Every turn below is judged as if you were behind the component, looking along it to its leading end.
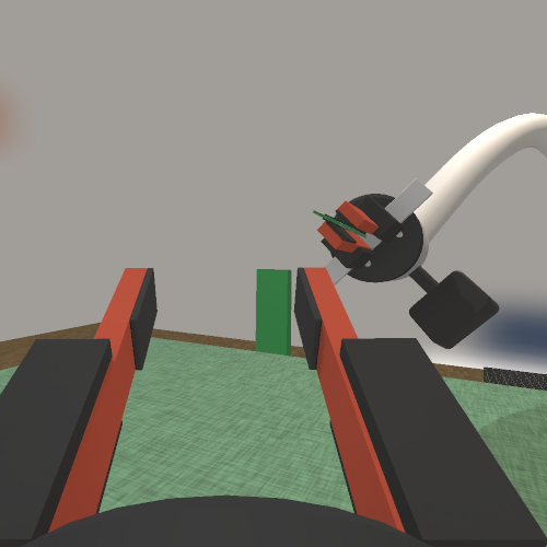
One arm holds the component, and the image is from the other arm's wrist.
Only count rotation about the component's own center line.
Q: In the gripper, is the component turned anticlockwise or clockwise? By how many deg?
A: 18.9° clockwise
